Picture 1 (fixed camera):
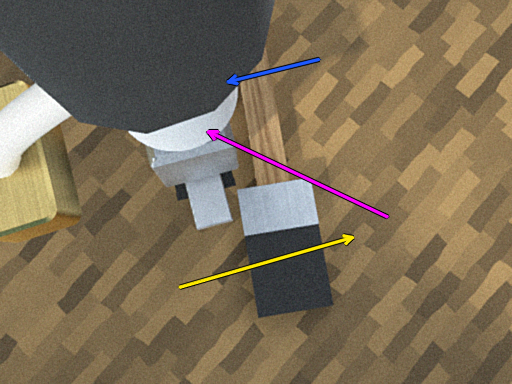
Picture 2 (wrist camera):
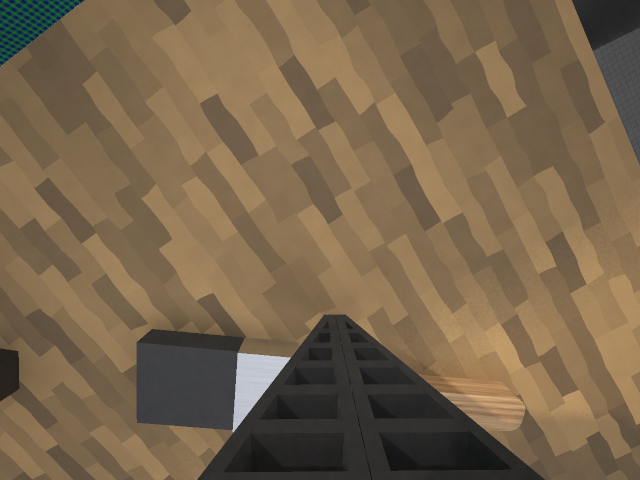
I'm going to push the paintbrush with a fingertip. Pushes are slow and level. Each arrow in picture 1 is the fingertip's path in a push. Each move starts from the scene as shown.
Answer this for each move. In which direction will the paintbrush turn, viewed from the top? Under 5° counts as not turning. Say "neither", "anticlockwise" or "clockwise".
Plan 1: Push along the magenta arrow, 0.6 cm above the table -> anticlockwise
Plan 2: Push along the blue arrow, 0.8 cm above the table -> anticlockwise
